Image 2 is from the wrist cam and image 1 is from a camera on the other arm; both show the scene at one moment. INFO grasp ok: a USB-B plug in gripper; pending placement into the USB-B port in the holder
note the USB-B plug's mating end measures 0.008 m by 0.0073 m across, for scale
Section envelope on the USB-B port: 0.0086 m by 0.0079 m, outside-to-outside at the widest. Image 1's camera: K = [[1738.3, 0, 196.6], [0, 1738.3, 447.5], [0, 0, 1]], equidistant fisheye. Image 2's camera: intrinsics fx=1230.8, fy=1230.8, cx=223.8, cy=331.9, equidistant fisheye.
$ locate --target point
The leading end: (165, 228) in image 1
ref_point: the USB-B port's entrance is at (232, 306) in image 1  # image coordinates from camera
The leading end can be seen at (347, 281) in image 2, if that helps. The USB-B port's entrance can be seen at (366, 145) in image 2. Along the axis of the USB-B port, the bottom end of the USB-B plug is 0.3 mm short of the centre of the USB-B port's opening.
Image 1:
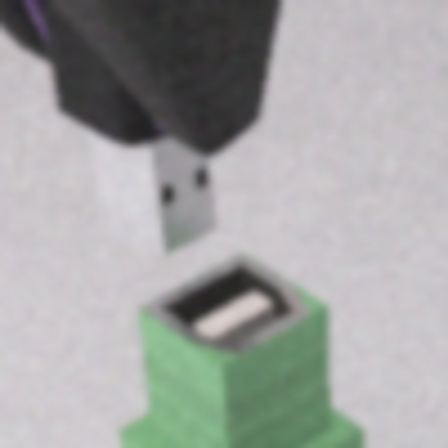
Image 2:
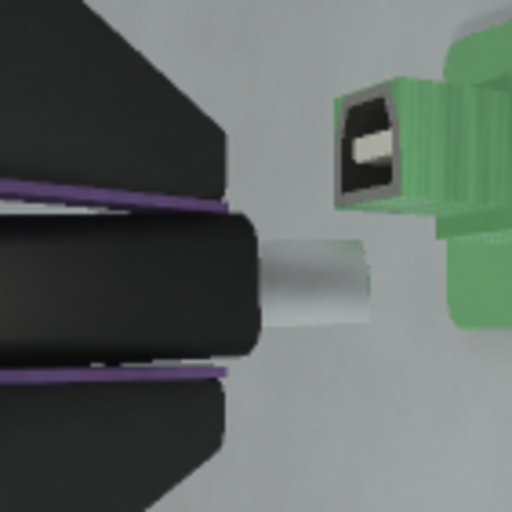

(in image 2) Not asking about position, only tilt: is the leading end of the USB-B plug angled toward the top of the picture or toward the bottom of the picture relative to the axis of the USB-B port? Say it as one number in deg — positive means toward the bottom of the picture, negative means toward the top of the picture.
-3
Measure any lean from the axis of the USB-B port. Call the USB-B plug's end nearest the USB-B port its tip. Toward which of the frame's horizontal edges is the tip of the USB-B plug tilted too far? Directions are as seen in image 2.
Toward the top edge
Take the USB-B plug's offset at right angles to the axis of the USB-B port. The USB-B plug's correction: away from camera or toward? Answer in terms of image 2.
Toward the camera.
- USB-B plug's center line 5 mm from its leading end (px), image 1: (158, 178)
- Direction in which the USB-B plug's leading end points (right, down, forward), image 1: [0.10, 0.77, 0.63]
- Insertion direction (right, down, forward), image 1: [0.06, 0.75, 0.66]
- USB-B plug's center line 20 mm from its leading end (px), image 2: (141, 288)
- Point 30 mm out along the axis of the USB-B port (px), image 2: (42, 117)
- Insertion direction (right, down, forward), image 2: [0.90, 0.01, 0.44]
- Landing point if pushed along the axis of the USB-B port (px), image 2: (350, 281)
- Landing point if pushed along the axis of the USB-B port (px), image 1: (165, 232)
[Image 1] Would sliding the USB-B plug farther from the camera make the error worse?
Yes
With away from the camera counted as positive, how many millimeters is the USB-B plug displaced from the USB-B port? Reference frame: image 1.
11 mm
